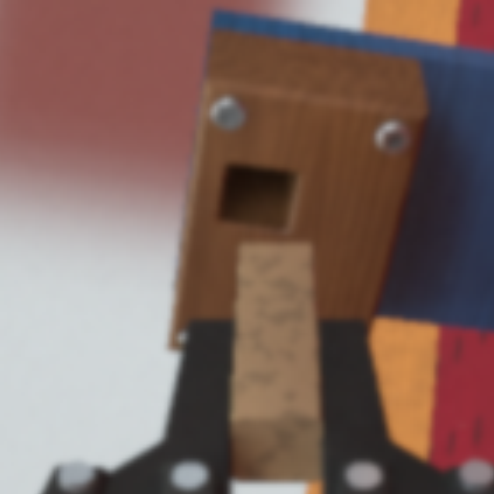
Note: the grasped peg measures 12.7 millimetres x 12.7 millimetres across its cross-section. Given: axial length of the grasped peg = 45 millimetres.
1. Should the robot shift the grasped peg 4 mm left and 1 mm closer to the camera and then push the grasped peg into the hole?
No. Roll the grasped peg 9° clockwise, as seen from its rear end. Then make that move, and push it straight in.
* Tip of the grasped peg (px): [276, 274]
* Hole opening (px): [258, 199]
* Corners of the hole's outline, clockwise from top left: [227, 164], [299, 174], [287, 233], [218, 223]
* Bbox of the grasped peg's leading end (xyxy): [239, 243, 313, 303]
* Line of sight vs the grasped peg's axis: 35°
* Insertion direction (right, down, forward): [0.02, -0.48, 0.88]
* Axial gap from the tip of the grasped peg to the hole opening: 22 mm
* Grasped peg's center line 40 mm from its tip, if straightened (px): [271, 434]
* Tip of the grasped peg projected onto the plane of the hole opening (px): [278, 203]
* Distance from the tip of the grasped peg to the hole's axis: 4 mm
